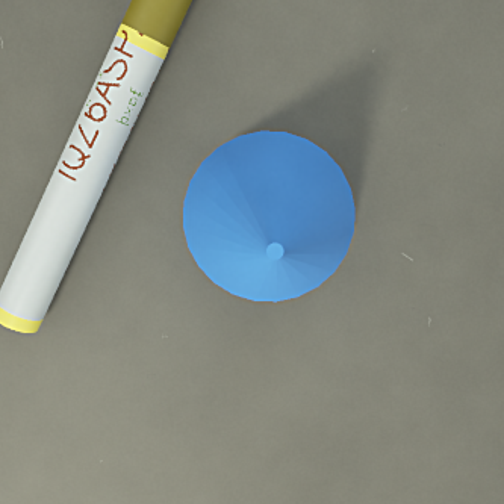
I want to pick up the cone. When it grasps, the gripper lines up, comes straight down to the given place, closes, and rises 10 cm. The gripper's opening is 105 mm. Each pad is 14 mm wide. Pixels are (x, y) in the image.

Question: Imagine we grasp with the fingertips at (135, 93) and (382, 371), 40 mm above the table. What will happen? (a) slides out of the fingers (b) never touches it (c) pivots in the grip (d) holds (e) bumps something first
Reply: d
